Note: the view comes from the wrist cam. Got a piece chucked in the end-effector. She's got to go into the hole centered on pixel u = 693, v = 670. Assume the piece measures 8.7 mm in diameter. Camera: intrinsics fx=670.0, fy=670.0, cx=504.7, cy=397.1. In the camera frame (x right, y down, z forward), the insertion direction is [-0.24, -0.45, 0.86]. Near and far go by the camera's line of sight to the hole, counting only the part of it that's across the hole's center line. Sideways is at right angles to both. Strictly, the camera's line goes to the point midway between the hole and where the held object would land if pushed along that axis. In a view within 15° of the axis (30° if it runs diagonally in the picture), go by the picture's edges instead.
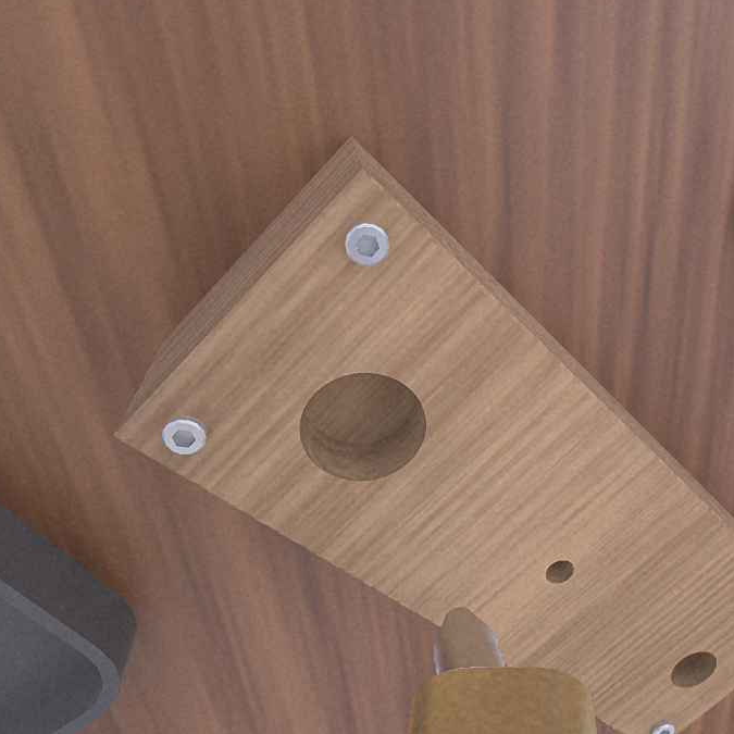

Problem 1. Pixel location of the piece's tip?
(458, 617)

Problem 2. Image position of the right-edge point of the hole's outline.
(716, 659)

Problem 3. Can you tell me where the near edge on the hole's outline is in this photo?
(689, 655)

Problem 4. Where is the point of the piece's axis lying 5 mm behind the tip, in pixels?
(464, 644)

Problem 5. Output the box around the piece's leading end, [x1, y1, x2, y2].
[444, 607, 471, 627]

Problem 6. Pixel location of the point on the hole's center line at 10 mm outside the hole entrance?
(722, 717)

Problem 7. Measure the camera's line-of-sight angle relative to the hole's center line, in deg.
57 degrees

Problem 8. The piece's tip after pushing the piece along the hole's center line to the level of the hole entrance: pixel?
(452, 592)

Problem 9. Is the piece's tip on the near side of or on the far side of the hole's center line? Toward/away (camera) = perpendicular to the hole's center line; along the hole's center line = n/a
Near side

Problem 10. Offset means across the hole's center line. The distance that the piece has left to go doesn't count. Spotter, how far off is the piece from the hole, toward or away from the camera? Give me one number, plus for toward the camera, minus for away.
+42 mm

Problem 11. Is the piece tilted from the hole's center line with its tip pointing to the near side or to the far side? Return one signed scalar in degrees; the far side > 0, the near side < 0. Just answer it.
-1
